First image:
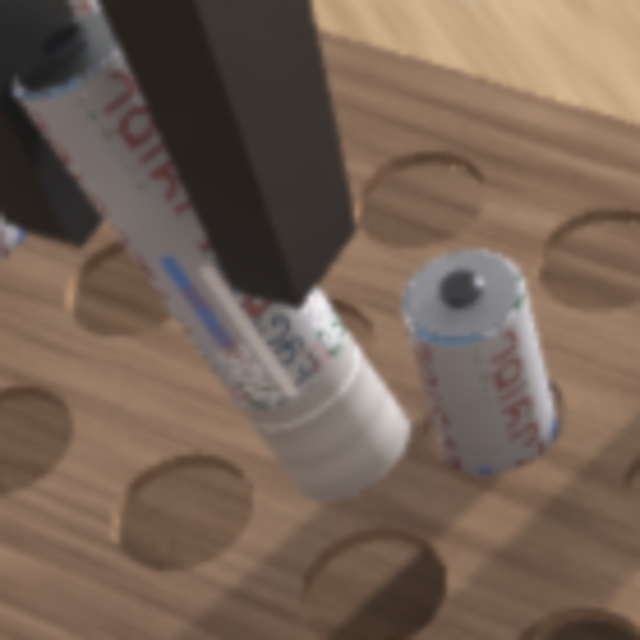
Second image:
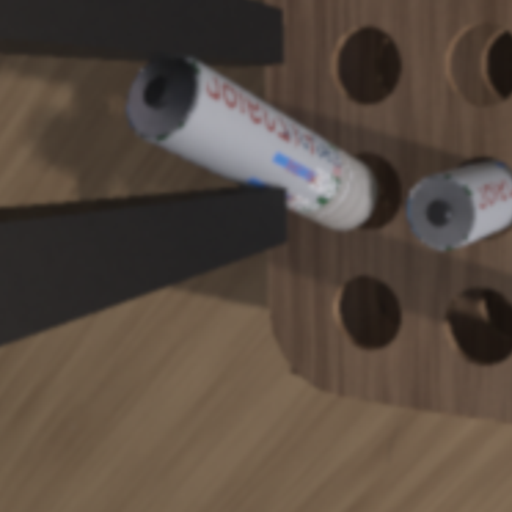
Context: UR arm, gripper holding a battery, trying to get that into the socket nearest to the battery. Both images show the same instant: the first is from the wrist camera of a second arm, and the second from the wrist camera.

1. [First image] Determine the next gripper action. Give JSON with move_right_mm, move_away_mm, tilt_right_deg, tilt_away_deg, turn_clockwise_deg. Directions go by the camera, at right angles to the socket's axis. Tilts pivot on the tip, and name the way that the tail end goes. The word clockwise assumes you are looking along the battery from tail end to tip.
{"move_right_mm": -1.8, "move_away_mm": -3.2, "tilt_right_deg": 14, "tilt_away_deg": -15, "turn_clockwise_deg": 0}
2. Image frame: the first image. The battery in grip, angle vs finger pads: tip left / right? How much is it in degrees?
right, 18.5°
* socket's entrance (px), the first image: (373, 588)
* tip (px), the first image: (354, 457)
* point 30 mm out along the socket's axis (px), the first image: (299, 357)
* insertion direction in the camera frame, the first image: [0.17, 0.71, 0.69]
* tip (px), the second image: (345, 195)
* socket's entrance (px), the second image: (366, 191)
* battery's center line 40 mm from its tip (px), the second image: (182, 106)
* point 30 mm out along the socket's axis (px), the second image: (261, 216)
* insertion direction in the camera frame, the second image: [0.53, -0.04, 0.85]
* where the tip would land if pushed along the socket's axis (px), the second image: (386, 185)
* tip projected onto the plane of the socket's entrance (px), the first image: (384, 553)
